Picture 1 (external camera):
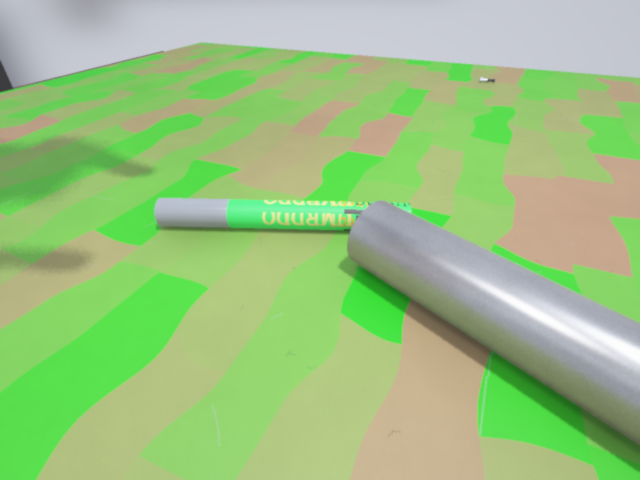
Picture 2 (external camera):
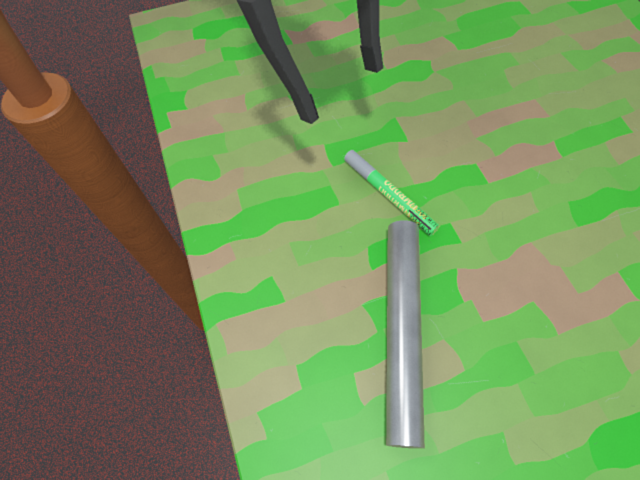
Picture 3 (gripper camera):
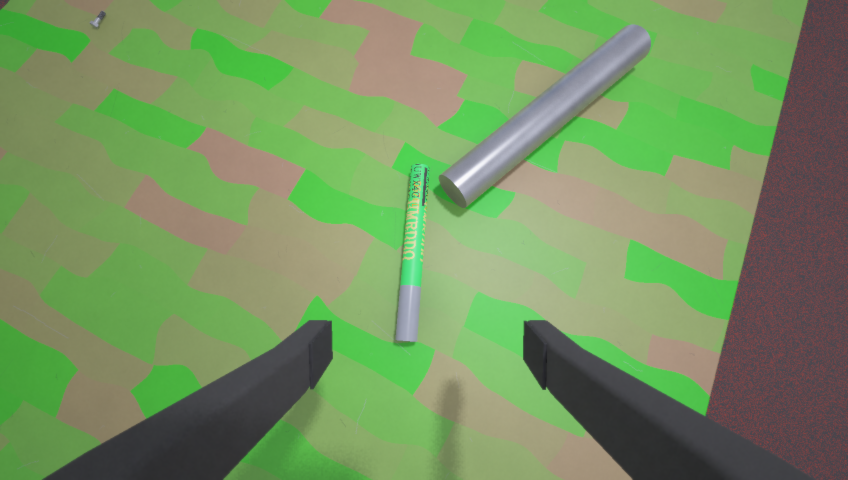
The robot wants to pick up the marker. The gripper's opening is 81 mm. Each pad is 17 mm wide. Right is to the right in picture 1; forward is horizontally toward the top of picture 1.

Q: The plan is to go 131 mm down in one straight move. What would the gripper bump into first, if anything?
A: The table
